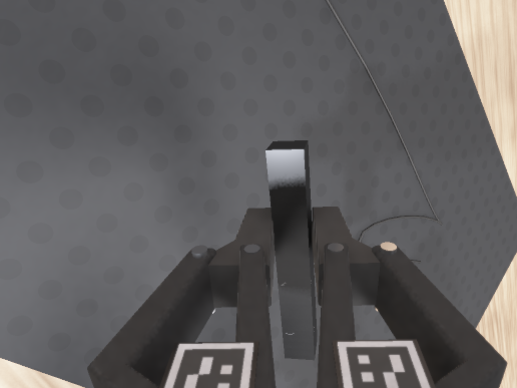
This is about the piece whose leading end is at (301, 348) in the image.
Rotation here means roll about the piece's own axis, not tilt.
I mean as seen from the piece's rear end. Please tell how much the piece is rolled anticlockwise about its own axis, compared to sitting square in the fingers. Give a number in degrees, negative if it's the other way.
-8.8

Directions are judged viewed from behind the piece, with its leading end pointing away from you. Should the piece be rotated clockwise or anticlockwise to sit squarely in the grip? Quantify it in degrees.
anticlockwise, 8.8°

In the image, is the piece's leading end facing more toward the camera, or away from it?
away
